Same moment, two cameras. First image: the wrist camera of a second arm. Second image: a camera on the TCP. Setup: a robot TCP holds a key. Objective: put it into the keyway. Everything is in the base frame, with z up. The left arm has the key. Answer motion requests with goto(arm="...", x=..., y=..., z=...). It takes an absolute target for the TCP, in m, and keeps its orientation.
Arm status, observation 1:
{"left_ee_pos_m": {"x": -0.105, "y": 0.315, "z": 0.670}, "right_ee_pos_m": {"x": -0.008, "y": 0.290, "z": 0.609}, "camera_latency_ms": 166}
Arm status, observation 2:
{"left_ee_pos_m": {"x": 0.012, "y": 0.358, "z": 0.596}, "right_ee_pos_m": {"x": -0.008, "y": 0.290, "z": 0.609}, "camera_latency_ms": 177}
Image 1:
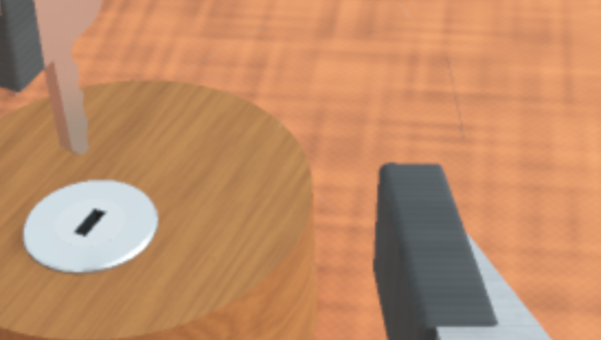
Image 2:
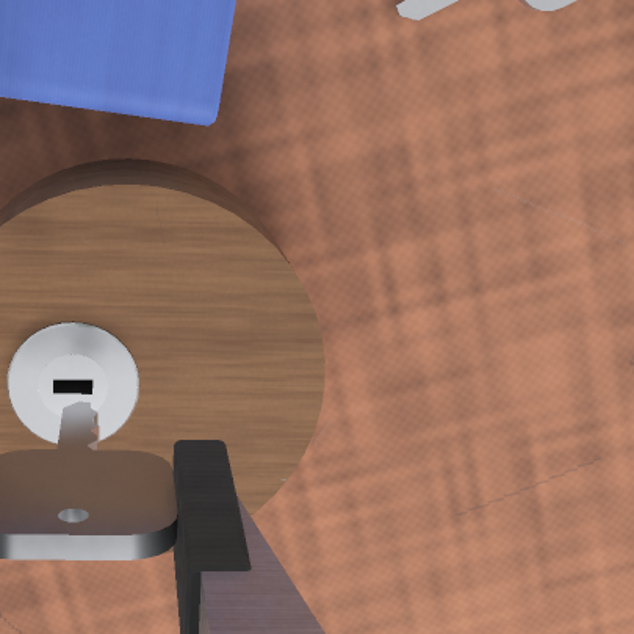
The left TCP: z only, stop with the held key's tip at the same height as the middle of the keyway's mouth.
goto(arm="left", x=0.012, y=0.358, z=0.581)

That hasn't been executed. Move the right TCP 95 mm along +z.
goto(arm="right", x=-0.008, y=0.290, z=0.704)
